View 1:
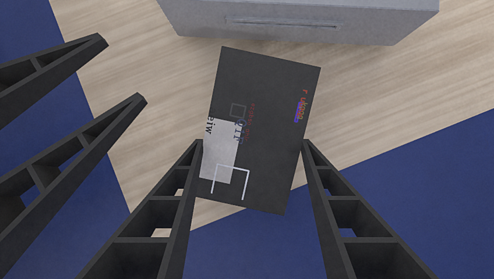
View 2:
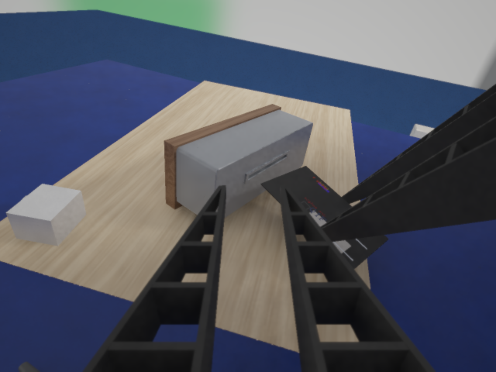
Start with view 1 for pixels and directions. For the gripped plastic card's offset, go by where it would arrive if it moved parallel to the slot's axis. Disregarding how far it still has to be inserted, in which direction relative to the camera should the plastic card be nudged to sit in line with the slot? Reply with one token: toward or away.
away

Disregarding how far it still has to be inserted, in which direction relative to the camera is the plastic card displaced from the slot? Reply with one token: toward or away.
toward

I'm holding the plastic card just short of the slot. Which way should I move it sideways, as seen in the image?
Right.

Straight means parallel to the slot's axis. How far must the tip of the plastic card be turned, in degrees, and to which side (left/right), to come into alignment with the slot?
10 degrees, left

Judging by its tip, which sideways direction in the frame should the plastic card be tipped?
Left

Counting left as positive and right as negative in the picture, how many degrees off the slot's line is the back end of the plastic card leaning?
10°

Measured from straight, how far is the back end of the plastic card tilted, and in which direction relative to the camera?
12°, away from the camera
